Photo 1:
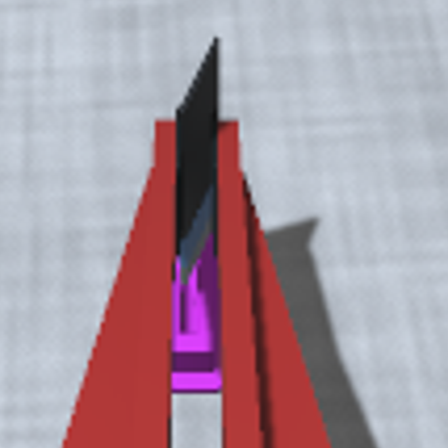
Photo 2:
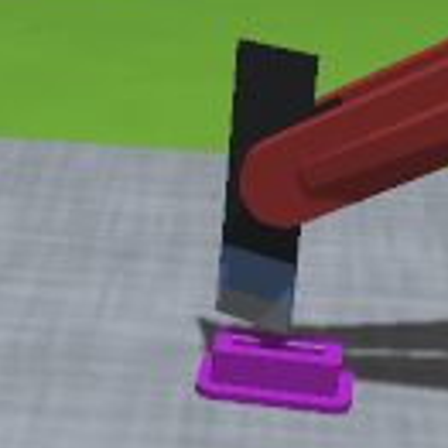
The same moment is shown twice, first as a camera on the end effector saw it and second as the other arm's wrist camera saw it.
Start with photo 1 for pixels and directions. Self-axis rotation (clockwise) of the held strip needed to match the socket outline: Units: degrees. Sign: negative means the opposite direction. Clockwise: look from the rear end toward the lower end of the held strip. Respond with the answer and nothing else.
-24
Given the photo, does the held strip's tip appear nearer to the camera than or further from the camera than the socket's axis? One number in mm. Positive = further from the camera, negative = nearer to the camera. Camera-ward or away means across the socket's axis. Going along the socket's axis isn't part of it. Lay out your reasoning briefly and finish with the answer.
Photo 1: lower end at (199, 245), socket at (189, 284)
Photo 2: lower end at (252, 320), socket at (278, 345)
Let g be the gap along the axis, d the offset away from photo 1's camera, and s the offset to the right in photo 1
s ≈ 1.4 mm
In photo 1 it looks 4.5 mm out along the axis: 0.47 g + 0.88 d - 0.01 s = 4.5
In photo 2 it looks 2.9 mm out along the axis: 0.88 g + 0.02 d + 0.47 s = 2.9
Solving: g = 2.5 mm, d = 3.8 mm
Final answer: 3.8
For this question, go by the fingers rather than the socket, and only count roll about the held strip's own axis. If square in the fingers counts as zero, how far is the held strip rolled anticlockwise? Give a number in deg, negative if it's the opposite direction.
-24
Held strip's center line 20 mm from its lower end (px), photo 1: (199, 158)
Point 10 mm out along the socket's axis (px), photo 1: (188, 242)
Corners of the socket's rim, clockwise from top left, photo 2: (234, 336), (324, 347), (323, 354), (233, 343)
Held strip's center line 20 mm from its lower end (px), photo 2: (265, 181)
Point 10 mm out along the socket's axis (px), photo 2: (285, 278)
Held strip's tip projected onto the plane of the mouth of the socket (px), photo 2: (251, 337)
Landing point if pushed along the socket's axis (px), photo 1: (199, 255)
